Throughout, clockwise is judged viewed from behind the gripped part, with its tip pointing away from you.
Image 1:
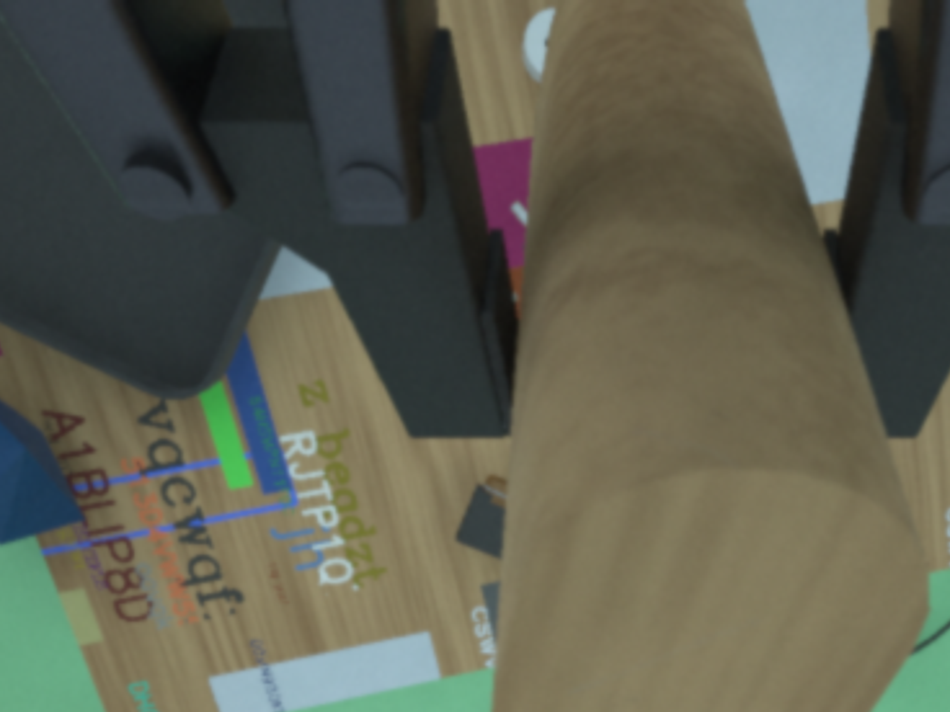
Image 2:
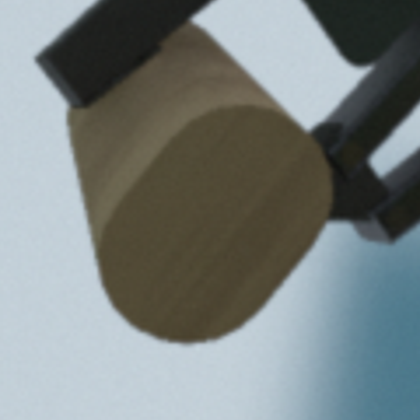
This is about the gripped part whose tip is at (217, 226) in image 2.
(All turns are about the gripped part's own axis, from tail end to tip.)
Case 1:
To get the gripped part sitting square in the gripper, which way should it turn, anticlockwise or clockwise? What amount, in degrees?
15° anticlockwise
